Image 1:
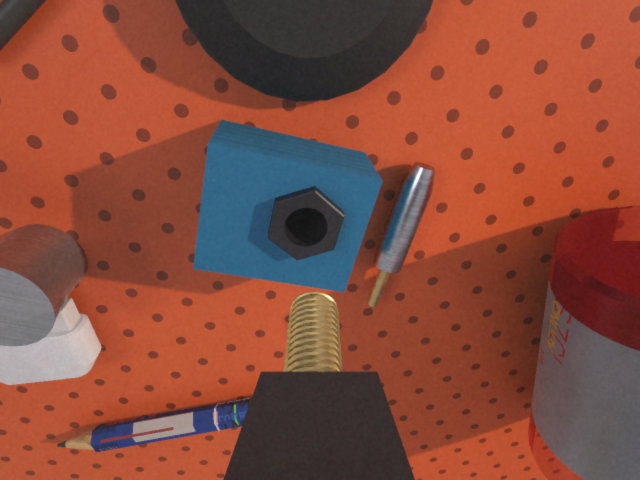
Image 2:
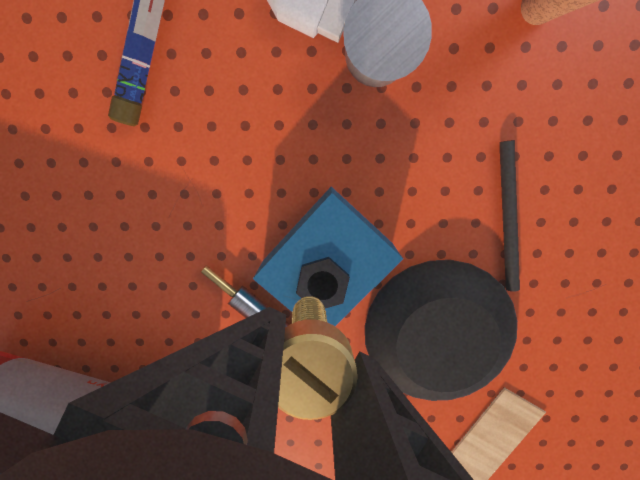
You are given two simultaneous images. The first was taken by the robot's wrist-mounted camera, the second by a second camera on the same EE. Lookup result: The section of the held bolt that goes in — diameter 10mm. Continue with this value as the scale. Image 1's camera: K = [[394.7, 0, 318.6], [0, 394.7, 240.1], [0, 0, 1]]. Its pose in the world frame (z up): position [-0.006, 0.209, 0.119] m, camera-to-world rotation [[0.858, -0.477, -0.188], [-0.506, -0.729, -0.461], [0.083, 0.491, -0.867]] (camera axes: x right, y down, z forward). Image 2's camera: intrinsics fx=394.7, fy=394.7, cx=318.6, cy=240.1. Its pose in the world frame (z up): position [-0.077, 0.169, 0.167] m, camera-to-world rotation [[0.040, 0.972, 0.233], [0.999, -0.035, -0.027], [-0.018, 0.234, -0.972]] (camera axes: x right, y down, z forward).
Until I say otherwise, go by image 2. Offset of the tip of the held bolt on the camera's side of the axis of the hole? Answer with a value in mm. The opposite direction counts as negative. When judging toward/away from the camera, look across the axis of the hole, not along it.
1.7
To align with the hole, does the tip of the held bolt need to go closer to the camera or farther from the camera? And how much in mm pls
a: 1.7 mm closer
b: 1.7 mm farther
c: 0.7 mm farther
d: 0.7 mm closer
b
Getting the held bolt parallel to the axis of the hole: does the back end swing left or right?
left
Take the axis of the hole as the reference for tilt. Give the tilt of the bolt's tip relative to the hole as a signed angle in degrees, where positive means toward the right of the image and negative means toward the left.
-3°
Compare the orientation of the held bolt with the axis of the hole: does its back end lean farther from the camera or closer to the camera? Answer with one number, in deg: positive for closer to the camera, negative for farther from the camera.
4
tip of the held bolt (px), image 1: x=314, y=309
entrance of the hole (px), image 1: x=305, y=227
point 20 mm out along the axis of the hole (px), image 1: x=310, y=270
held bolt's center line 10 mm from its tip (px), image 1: x=313, y=344
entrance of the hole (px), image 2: x=322, y=285
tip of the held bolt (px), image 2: x=309, y=311
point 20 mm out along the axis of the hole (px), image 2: x=322, y=307
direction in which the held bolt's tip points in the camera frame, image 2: [-0.04, -0.17, 0.98]
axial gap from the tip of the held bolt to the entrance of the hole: 28.0 mm
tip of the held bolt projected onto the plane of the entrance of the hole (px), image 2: x=312, y=280
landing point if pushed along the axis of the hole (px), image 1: x=306, y=241
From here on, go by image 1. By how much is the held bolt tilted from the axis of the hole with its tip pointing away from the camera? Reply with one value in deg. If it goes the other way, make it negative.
1
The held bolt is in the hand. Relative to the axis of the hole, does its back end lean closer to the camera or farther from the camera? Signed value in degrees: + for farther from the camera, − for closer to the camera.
-1
